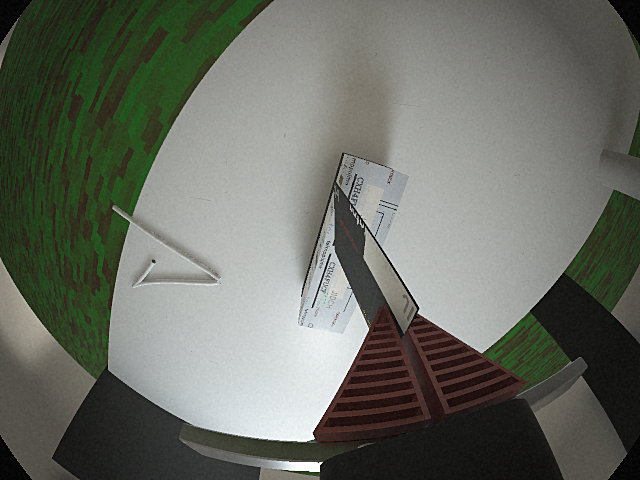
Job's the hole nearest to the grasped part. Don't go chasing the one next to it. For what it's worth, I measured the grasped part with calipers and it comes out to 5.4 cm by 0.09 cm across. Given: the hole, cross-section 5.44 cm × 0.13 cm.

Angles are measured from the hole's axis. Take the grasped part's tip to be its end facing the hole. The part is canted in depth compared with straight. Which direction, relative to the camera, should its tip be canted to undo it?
Away from the camera
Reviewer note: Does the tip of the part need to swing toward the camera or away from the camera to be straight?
The tip needs to swing 20° away from the camera.
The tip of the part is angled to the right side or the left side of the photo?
It is angled to the left side.
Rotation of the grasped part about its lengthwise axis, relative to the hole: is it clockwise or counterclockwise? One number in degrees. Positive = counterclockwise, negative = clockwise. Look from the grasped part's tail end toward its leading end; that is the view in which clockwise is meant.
20
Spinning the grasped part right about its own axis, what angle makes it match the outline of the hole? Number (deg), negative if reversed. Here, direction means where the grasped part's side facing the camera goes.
20
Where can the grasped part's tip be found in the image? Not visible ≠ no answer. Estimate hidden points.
x=335, y=219
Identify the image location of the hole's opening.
x=344, y=211
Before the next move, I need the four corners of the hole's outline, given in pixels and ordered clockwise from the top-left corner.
x=355, y=175, x=356, y=175, x=334, y=244, x=332, y=244
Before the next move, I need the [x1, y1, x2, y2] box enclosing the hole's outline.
[332, 175, 356, 244]
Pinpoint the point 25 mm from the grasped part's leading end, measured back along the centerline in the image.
x=348, y=245
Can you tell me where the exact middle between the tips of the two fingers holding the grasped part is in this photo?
x=389, y=318
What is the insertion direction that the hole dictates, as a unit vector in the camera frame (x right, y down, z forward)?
[0.01, -0.40, 0.92]
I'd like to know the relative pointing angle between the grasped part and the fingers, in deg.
23
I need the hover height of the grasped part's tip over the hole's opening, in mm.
17.6
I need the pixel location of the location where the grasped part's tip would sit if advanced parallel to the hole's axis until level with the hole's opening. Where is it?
x=333, y=211
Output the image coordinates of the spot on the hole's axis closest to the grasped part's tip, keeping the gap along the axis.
x=346, y=219
